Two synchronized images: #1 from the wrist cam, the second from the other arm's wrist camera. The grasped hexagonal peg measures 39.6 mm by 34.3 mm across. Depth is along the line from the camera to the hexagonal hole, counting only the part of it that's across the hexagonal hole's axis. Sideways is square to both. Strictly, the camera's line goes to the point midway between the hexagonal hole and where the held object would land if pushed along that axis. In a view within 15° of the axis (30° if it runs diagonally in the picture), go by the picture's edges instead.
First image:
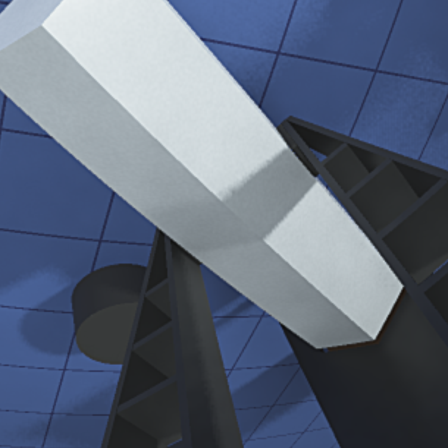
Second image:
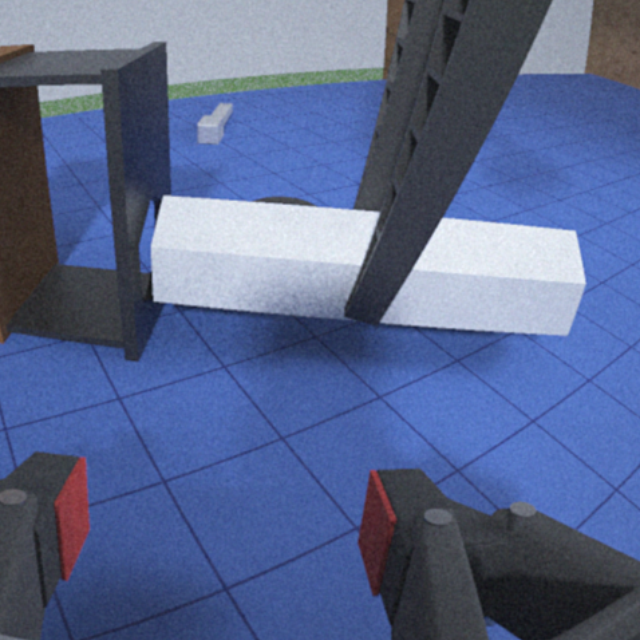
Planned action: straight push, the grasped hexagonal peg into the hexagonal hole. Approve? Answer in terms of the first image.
Yes. It's lined up and straight, so guide it straight in.
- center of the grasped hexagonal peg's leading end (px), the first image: x=347, y=297
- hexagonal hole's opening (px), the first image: x=351, y=301
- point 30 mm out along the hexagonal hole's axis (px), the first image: x=312, y=264
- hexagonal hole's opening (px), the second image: x=155, y=249
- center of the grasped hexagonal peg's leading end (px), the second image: x=165, y=249
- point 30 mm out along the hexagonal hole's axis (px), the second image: x=242, y=256
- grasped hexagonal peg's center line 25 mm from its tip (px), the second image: x=238, y=255
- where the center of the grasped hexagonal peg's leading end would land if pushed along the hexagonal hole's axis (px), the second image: x=155, y=248
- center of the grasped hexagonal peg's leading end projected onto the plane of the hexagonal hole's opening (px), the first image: x=351, y=301
